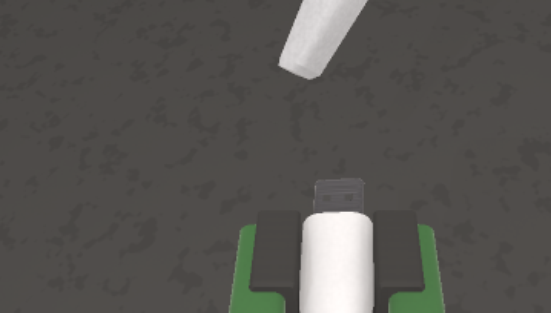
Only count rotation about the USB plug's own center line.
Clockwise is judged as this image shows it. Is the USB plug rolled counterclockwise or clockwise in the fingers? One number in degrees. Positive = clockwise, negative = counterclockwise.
-10

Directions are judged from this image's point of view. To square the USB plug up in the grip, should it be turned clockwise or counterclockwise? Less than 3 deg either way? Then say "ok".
clockwise

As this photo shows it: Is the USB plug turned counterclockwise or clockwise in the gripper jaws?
counterclockwise
